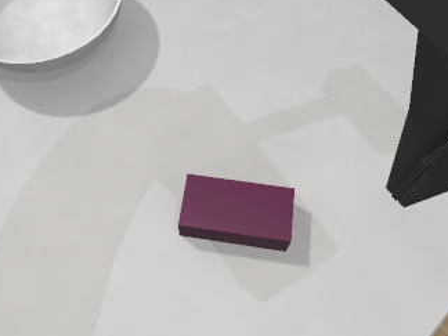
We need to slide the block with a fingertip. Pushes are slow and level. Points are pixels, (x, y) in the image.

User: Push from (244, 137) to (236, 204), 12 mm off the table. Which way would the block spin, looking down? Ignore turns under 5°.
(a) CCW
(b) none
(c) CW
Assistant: b
